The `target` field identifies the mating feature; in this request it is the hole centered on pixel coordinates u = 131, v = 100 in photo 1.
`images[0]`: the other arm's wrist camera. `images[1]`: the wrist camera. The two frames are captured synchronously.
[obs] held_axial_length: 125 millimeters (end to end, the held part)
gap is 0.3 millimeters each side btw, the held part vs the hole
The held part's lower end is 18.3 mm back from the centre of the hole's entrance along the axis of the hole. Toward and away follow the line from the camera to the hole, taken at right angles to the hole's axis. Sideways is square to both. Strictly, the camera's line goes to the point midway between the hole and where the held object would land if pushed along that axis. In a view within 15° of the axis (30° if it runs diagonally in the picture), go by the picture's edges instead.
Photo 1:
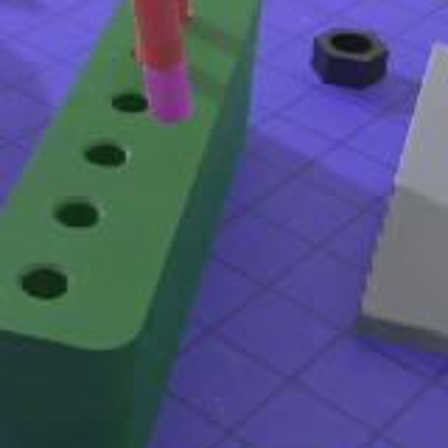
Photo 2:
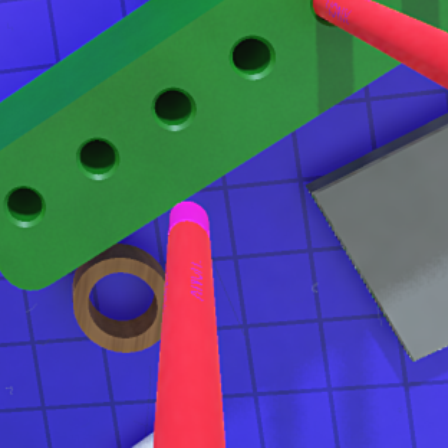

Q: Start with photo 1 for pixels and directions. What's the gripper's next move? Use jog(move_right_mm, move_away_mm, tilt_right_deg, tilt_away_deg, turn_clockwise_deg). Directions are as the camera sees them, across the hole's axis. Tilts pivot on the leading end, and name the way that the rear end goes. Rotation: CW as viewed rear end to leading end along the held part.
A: jog(-8.6, 33.6, 11, 2, 0)
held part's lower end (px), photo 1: (172, 114)
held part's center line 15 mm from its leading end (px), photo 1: (161, 47)
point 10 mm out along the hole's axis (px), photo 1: (133, 61)
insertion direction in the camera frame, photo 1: [0.01, 0.86, 0.52]
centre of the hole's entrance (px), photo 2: (252, 57)
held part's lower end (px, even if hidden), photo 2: (188, 219)
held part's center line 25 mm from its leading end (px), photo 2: (189, 267)
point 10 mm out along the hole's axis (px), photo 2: (264, 69)
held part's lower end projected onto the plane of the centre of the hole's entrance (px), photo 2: (176, 182)
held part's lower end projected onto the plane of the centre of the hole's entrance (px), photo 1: (165, 191)

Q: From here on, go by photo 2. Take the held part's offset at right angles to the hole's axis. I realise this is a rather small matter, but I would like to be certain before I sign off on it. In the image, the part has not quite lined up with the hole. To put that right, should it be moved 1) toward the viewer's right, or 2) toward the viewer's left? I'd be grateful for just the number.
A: 1

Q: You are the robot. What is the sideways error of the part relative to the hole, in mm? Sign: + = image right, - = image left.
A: -29.8 mm
